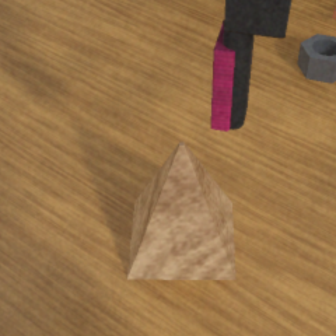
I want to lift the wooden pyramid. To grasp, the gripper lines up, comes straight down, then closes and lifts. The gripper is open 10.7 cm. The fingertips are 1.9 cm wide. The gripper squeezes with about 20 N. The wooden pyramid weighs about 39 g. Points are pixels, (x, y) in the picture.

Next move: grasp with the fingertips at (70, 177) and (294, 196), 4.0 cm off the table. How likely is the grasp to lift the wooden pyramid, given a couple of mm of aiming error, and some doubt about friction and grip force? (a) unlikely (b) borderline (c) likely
c
